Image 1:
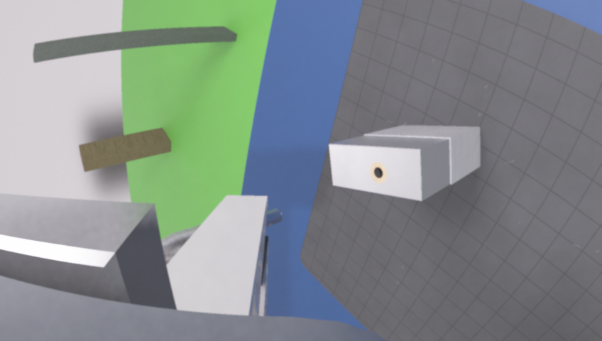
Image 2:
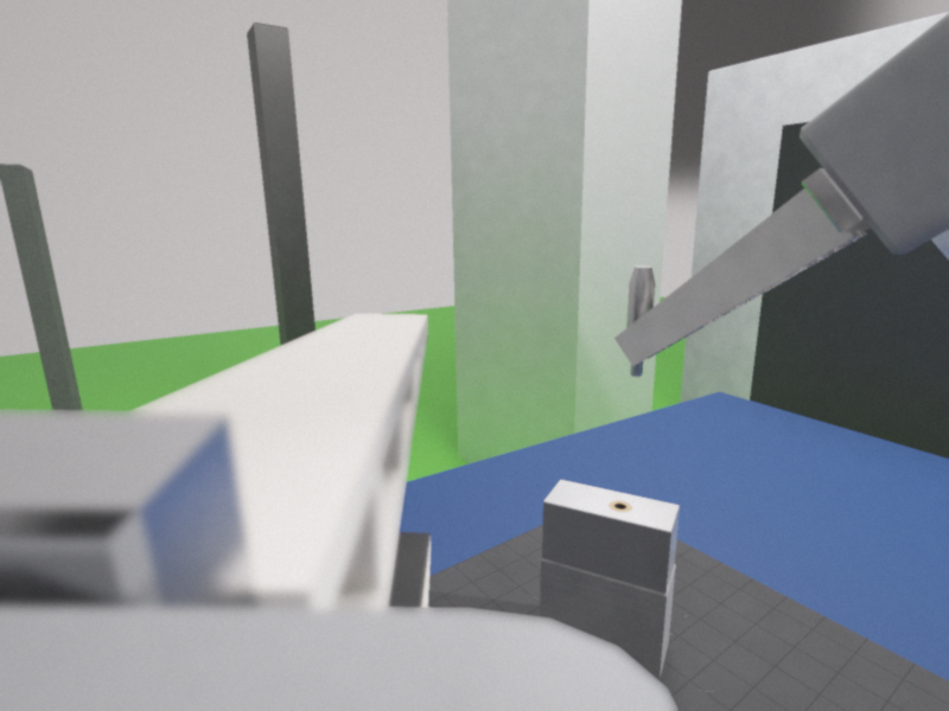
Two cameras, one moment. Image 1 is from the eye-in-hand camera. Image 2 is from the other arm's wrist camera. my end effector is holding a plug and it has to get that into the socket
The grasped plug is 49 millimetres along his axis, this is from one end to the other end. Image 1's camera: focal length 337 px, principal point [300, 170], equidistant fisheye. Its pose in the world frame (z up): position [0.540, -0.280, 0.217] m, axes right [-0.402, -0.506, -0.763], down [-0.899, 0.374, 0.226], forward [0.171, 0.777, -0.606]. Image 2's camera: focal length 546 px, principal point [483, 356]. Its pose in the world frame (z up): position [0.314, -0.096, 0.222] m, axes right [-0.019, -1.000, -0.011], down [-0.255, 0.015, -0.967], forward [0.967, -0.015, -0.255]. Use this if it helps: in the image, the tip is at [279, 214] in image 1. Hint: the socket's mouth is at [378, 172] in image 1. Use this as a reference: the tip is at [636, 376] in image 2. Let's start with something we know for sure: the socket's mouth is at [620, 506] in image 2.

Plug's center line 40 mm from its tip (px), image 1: [182, 247]
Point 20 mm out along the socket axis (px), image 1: [353, 182]
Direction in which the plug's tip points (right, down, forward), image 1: [0.77, -0.21, 0.61]
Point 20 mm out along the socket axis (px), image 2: [622, 468]
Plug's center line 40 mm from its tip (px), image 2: [641, 287]
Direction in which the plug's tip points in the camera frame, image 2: [0.00, 0.97, 0.24]
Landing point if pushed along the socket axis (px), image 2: [627, 508]
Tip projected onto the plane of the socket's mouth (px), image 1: [384, 174]

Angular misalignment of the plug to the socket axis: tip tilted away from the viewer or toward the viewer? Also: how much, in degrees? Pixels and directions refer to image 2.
Toward, 1°

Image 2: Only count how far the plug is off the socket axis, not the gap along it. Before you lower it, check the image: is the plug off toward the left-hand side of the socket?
No

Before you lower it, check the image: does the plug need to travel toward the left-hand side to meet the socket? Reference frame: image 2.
Yes
